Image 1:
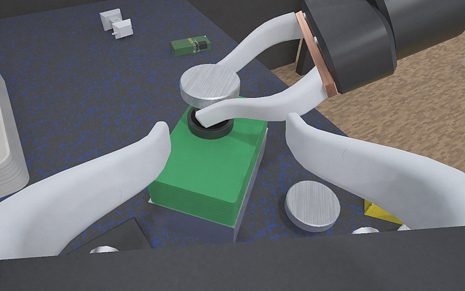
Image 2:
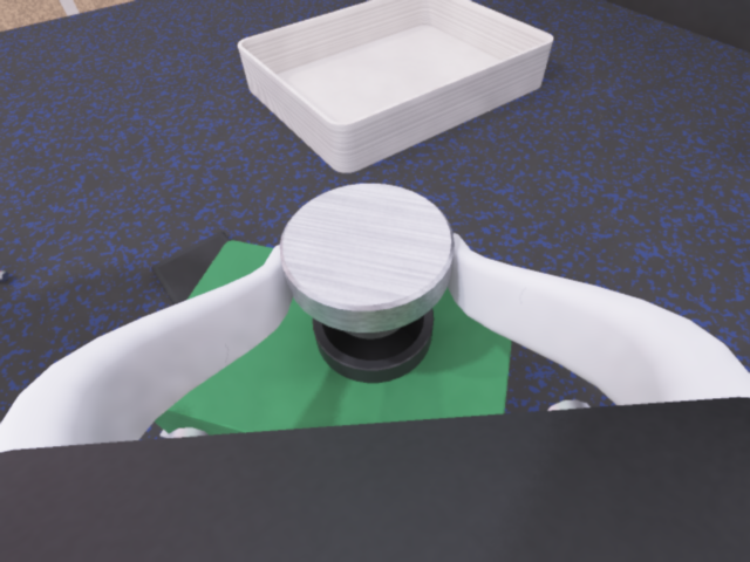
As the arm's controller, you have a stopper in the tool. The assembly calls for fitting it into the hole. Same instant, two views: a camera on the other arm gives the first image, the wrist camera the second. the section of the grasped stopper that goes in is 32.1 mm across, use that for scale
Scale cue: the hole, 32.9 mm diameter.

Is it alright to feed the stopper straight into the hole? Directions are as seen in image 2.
Yes. It's lined up and straight, so slide it straight in.
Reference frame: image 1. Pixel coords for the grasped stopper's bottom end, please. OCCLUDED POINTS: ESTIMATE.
(210, 110)
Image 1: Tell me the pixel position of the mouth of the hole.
(210, 115)
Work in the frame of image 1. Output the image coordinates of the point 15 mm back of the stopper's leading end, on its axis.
(210, 95)
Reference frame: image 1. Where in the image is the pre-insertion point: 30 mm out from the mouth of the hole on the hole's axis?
(210, 85)
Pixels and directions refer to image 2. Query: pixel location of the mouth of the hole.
(372, 314)
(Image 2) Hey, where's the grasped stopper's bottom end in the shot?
(371, 304)
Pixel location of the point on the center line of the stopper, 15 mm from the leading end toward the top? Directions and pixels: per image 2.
(369, 274)
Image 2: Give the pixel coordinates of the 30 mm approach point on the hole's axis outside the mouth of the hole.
(368, 251)
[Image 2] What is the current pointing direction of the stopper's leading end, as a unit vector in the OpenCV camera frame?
[0.03, 0.63, 0.78]
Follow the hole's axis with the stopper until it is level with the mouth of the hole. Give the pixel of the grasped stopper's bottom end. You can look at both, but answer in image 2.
(371, 314)
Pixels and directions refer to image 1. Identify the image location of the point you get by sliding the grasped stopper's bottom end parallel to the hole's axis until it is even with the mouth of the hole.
(210, 115)
